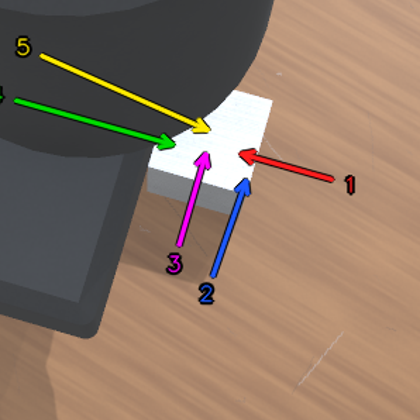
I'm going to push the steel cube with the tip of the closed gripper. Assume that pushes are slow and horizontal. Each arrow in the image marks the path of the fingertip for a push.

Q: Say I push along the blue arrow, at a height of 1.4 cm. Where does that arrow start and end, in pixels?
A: From [212, 275] to [246, 181]

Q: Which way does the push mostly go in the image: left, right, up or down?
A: up

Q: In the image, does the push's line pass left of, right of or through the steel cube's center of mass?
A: Right of it

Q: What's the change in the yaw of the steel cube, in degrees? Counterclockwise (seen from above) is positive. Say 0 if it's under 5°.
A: 19
